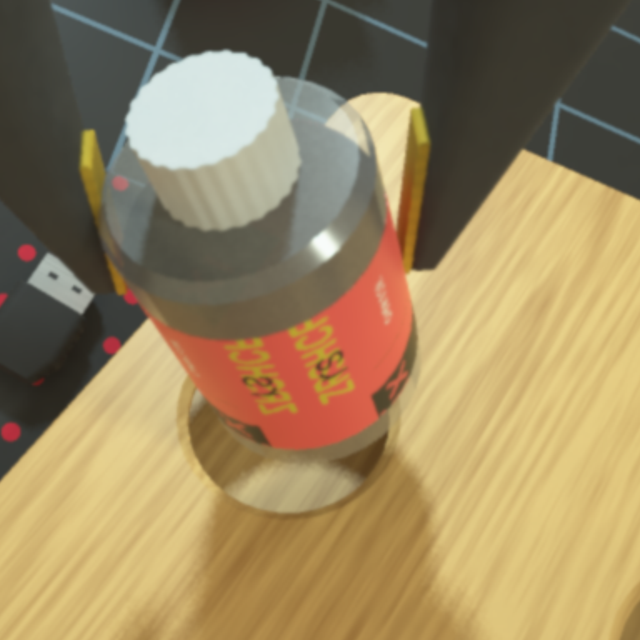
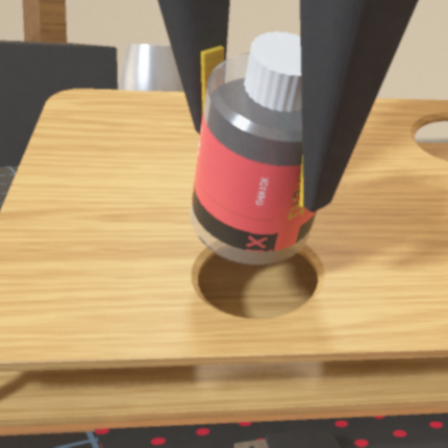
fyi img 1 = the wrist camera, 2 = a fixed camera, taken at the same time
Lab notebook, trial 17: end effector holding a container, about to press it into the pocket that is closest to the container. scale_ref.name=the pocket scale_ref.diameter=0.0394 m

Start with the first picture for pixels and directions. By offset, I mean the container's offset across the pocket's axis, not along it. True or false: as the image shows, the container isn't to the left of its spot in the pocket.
True

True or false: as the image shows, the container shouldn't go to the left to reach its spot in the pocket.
False

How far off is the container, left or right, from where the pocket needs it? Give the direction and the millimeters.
5 mm right

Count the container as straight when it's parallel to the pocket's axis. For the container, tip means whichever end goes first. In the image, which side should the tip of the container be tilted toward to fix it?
Left

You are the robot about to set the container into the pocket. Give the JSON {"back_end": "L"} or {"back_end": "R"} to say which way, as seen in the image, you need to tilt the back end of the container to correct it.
{"back_end": "R"}
